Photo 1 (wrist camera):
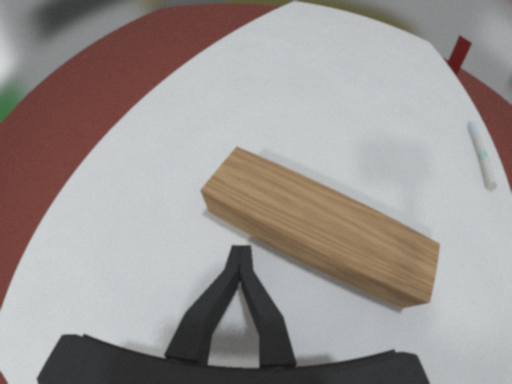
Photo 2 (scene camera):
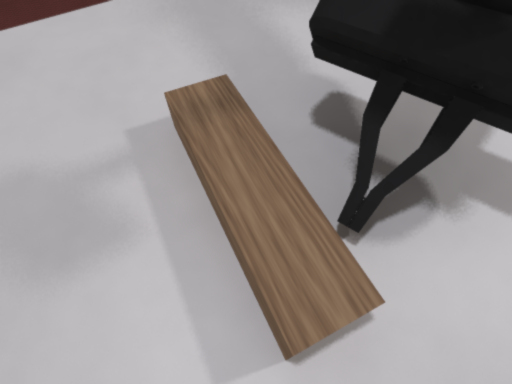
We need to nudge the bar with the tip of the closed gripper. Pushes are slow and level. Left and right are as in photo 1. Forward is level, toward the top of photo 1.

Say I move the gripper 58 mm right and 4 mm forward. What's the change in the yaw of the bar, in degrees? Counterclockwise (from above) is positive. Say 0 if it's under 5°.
0

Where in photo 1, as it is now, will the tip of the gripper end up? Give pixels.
(327, 246)
